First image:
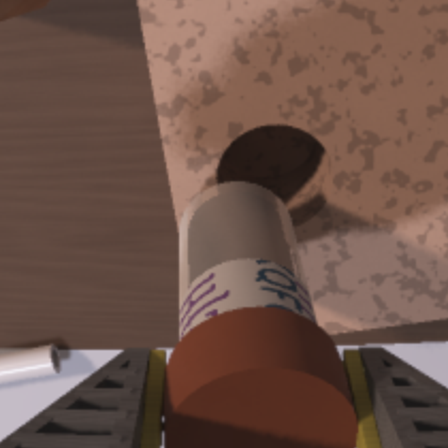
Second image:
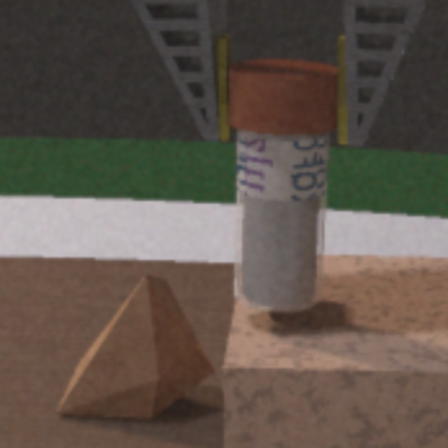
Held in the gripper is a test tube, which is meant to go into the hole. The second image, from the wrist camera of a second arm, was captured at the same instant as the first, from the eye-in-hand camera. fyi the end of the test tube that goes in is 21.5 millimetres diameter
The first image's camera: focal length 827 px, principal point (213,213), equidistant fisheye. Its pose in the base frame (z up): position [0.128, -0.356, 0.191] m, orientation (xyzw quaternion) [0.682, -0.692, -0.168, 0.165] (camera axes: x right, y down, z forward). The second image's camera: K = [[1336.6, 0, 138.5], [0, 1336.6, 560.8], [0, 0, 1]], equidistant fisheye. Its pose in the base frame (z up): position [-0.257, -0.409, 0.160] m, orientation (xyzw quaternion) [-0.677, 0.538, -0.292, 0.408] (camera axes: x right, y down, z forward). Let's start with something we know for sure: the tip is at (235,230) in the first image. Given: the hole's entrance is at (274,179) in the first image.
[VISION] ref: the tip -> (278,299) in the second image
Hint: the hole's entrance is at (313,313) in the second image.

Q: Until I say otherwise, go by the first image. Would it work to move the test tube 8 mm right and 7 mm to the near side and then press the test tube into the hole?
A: Not yet. Tilt the test tube's tail end 2° left, pivoting on its tip. Then make that move, and push it straight in.
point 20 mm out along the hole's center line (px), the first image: (282,228)
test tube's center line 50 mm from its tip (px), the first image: (257,404)
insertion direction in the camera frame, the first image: [0.00, -0.46, 0.89]
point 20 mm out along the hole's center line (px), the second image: (313,238)
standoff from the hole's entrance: 6 mm
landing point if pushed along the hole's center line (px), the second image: (278,322)
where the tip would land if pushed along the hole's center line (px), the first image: (234,215)
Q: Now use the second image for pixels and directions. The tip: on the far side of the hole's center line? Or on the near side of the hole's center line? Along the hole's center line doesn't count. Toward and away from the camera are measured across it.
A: near side
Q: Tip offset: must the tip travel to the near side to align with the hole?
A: no
